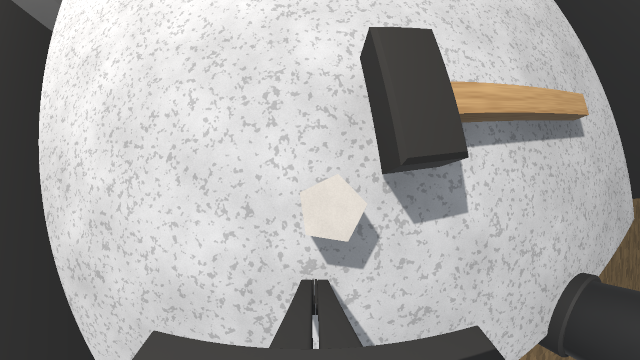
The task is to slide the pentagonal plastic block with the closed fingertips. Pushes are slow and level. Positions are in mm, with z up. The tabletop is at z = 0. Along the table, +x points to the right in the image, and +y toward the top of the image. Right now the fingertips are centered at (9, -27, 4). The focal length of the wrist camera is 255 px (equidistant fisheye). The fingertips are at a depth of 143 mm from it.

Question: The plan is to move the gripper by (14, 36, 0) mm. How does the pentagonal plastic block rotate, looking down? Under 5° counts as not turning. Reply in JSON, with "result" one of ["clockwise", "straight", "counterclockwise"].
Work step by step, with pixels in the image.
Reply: The push goes from (314, 284) to (338, 224).
In the image, it goes mostly up.
The center of mass is at (330, 209).
The push's line passes right of the center of mass.
Pushing up, right of the center of mass, turns it counterclockwise.
Answer: {"result": "counterclockwise"}
